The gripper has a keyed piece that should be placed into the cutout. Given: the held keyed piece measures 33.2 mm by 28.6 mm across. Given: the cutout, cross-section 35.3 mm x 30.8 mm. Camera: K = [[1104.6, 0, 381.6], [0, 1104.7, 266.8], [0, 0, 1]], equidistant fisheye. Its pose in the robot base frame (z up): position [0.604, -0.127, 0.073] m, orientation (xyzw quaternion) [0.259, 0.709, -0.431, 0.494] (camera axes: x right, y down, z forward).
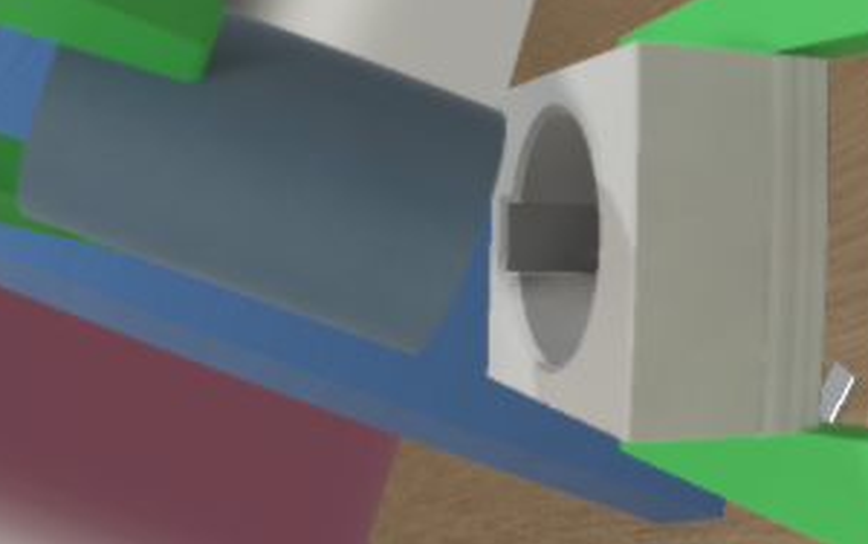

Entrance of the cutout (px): (549, 238)
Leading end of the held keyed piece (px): (454, 232)
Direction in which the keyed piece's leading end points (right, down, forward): [0.93, 0.34, 0.12]
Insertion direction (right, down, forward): [0.98, 0.01, 0.19]
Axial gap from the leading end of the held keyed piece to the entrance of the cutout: 14.2 mm
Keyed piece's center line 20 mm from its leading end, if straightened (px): (273, 229)
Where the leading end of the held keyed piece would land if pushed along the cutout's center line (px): (574, 234)
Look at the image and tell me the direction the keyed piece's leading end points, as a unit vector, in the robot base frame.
[-0.03, 0.01, -1.00]
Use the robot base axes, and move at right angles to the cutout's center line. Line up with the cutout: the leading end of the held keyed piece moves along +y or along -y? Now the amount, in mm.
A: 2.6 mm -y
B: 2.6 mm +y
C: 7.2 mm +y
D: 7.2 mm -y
D
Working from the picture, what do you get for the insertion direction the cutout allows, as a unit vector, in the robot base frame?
[-0.27, -0.22, -0.94]
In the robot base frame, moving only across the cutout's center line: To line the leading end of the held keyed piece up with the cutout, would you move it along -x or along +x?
+x
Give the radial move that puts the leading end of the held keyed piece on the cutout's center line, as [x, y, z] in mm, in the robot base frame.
[5.0, -7.2, 0.3]
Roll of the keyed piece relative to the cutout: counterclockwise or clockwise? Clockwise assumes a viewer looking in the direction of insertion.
Counterclockwise
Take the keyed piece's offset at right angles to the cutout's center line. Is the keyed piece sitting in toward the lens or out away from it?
in
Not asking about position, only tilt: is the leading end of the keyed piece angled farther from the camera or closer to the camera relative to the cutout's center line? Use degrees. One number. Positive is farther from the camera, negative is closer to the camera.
-4
